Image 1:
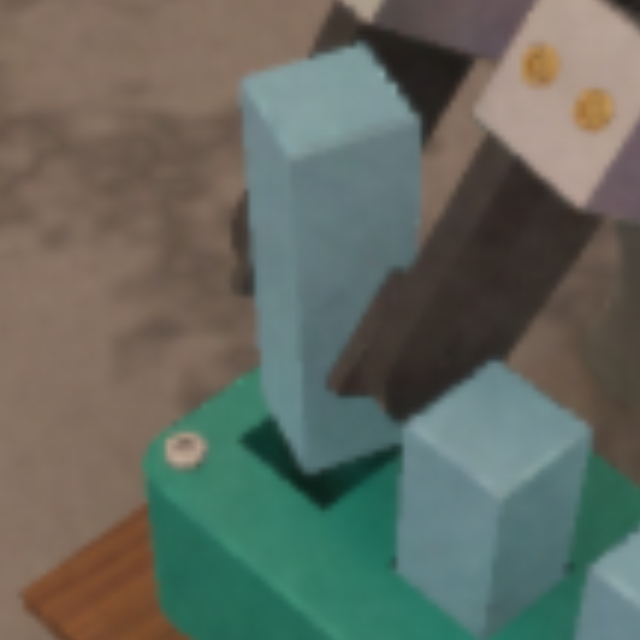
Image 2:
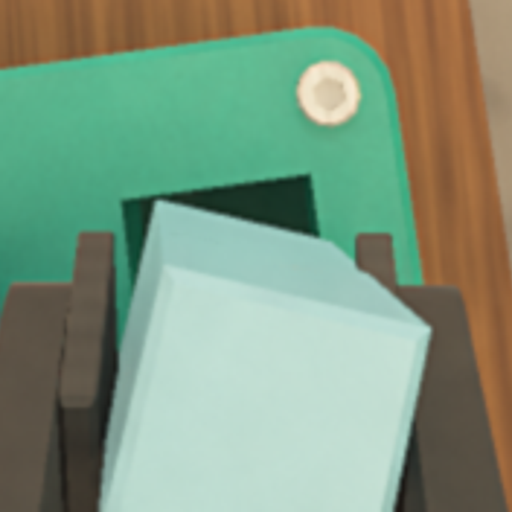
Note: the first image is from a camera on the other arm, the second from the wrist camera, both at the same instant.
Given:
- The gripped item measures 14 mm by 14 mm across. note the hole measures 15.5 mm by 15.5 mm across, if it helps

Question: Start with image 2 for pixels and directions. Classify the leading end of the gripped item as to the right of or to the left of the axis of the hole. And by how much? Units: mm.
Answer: 0.5 mm left

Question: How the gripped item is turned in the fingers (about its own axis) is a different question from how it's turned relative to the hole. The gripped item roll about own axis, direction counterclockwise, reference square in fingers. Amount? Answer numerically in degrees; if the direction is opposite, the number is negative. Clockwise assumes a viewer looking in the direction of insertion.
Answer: -13

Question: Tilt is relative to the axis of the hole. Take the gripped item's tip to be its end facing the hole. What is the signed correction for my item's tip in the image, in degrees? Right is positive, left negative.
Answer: 3°

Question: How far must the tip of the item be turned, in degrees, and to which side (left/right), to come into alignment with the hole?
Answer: 3 degrees, right

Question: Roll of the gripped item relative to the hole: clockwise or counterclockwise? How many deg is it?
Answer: 21° clockwise

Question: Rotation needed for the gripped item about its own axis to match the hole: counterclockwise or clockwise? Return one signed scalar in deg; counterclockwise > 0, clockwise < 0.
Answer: 21

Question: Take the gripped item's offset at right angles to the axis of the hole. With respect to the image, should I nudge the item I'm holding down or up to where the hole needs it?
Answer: up

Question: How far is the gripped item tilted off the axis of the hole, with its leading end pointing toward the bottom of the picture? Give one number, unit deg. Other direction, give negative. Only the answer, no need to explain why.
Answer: 0

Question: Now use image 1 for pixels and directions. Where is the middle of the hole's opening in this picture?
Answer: (325, 441)

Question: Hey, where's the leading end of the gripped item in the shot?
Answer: (338, 420)

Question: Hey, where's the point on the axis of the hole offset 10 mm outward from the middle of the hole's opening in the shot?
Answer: (326, 385)

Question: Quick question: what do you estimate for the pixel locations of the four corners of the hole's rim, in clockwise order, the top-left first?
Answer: (235, 439), (327, 374), (415, 443), (323, 512)

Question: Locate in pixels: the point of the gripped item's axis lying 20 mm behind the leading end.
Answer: (334, 295)

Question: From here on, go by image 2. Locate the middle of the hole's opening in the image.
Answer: (228, 284)

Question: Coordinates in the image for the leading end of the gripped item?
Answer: (222, 310)

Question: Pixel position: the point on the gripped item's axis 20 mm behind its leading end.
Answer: (236, 352)

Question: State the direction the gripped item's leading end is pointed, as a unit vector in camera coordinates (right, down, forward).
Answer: [-0.06, 0.16, 0.99]

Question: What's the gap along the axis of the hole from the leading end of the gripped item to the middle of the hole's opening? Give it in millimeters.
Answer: 3.2 mm

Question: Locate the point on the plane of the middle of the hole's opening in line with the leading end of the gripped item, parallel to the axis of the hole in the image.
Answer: (222, 304)

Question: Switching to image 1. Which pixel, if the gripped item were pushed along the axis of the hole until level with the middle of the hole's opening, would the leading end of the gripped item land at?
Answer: (338, 438)

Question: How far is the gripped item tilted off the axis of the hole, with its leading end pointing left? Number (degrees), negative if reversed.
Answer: -2

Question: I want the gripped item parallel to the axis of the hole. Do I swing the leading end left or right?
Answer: Left

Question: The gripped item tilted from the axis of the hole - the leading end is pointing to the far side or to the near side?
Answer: Near side

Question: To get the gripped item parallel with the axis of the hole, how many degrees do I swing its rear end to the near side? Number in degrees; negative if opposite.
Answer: 2
